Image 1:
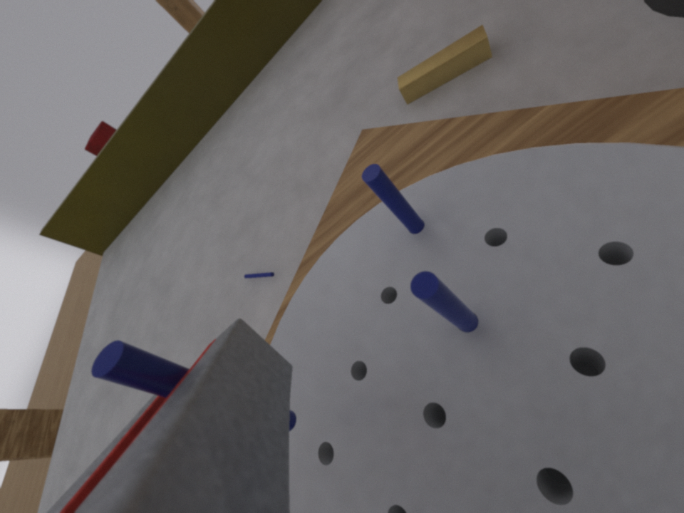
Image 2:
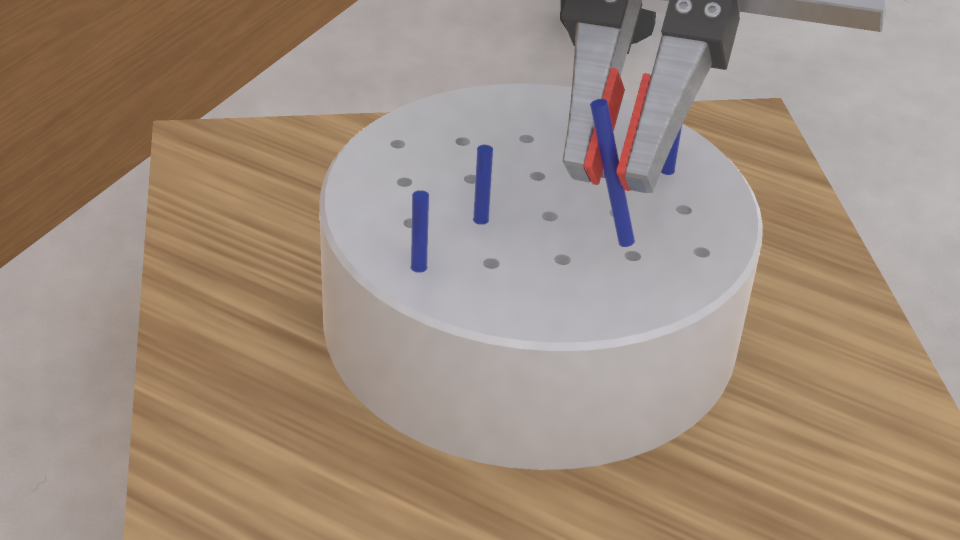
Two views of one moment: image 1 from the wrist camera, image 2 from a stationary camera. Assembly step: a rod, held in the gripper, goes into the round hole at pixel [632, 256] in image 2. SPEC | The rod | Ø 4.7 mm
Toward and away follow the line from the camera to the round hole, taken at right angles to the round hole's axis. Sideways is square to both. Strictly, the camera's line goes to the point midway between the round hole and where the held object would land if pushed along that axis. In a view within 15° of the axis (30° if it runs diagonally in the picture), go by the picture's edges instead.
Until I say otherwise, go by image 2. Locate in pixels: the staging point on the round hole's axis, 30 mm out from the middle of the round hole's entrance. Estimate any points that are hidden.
(645, 172)

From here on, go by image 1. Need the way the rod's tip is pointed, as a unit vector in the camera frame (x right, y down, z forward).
[0.36, 0.58, 0.73]

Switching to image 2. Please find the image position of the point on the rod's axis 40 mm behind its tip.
(602, 121)

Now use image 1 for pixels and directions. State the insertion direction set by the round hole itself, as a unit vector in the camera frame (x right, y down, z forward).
[0.57, 0.39, 0.72]

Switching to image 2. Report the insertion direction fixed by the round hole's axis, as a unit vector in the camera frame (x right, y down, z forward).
[-0.05, 0.77, 0.63]

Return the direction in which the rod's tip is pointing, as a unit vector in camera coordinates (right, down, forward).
[0.22, 0.80, 0.56]

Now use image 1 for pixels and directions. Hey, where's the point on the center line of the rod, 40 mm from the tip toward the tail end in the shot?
(145, 371)

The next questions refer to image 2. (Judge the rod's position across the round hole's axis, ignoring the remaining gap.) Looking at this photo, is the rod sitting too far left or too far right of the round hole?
It's sitting too far left.

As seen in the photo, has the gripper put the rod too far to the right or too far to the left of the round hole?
It has put it too far to the left.

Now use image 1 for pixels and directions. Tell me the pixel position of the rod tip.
(287, 420)

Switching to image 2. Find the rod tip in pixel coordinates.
(626, 242)

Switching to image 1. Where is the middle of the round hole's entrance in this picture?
(325, 453)

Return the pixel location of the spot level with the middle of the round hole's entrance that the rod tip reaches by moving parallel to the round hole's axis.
(315, 420)

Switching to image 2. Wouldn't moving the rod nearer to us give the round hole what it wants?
No

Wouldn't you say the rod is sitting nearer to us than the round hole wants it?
Yes

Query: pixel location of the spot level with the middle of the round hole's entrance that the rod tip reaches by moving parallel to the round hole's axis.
(622, 270)

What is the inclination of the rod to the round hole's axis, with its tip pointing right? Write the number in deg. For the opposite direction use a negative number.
16.2

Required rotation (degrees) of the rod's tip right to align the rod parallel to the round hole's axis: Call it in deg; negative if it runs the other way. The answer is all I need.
-16.2

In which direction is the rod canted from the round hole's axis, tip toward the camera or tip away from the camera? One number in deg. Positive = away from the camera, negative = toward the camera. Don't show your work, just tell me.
-2.0

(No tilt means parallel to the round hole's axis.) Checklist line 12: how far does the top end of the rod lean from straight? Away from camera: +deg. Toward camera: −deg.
2.0°

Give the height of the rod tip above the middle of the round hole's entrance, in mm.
11 mm
